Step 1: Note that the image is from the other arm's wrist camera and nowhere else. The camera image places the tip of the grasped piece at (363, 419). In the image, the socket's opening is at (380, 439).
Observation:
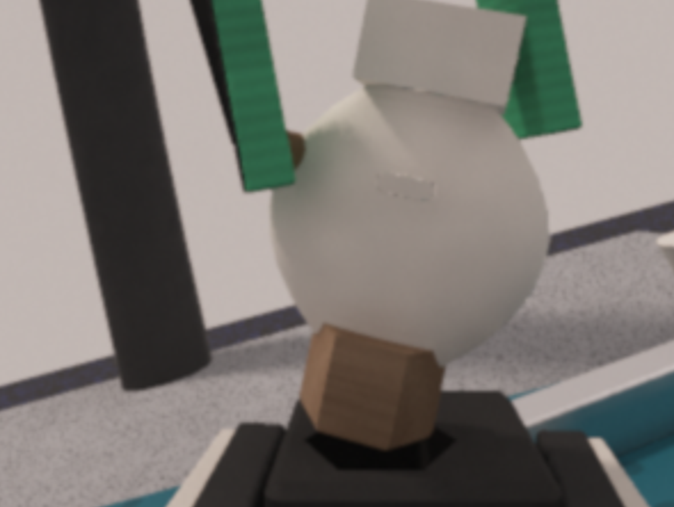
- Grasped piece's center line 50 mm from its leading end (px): (426, 120)
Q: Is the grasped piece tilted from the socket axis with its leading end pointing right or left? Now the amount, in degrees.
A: Left, 12°
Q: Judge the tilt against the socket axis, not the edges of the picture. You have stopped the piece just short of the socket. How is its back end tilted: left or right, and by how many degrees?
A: Right, 12°
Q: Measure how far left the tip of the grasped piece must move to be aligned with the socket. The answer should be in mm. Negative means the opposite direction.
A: -3
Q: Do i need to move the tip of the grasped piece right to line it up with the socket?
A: Yes
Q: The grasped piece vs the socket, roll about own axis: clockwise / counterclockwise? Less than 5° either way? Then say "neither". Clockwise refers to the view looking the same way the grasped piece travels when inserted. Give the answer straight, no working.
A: Clockwise
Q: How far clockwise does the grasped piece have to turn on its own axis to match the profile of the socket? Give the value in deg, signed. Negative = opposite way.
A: -10
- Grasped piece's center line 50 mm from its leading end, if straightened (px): (365, 113)
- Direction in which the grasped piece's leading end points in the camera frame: [-0.21, 0.98, -0.03]
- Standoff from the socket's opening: 3 mm
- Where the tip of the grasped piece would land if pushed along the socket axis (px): (363, 439)
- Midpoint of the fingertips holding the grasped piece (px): (412, 160)
